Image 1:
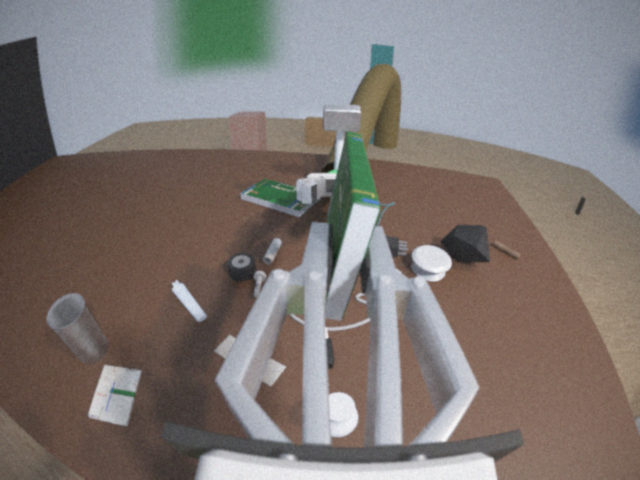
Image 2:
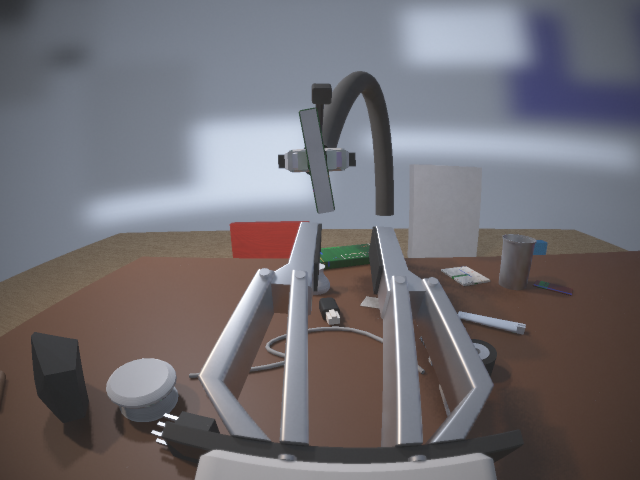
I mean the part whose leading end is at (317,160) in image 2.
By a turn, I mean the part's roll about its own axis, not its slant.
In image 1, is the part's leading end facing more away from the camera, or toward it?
away
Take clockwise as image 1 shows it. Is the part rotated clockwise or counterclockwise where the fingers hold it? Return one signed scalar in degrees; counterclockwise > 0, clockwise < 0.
-8
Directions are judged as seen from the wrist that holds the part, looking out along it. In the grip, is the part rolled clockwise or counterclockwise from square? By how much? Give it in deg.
clockwise, 8°
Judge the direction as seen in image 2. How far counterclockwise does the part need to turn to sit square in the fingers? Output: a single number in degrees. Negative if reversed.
-8
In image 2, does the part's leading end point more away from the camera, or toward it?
toward
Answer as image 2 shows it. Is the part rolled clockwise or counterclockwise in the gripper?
counterclockwise
